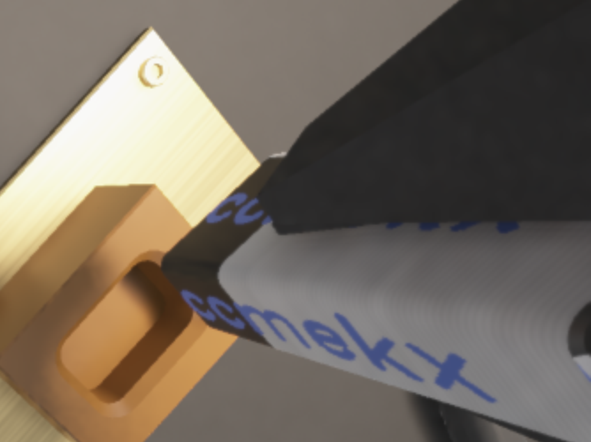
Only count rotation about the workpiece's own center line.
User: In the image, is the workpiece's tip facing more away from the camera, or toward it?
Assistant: away
